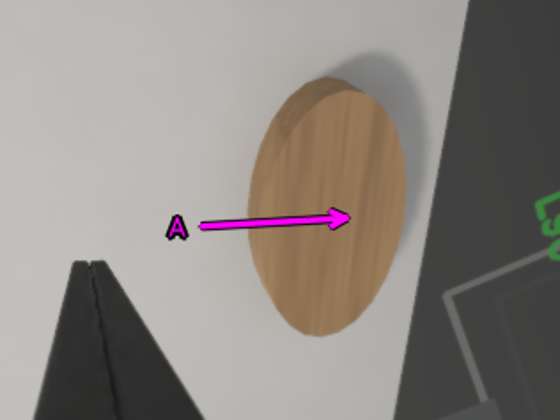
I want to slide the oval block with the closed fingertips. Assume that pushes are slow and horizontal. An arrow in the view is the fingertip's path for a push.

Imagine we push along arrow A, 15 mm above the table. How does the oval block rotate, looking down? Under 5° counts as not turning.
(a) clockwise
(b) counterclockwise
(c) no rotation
c

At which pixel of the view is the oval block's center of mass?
(323, 213)

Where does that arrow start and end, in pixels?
From (202, 226) to (345, 218)
